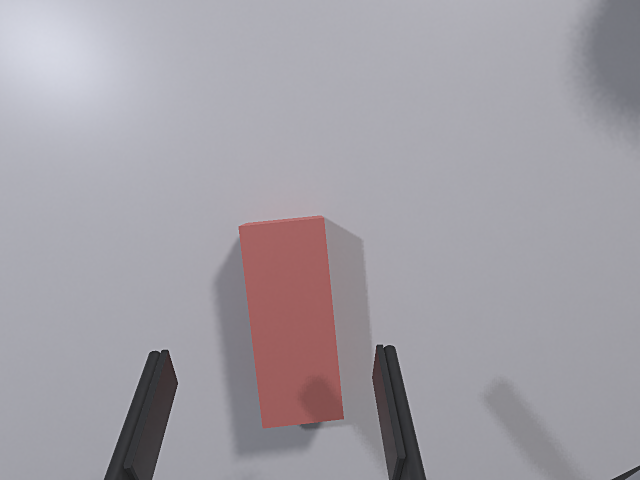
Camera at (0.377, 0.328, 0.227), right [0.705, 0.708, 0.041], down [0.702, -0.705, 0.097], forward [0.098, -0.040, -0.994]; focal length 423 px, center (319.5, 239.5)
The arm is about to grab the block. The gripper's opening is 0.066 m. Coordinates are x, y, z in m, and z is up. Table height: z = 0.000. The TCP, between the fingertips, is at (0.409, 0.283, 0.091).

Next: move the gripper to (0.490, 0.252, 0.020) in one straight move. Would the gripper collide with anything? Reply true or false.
false
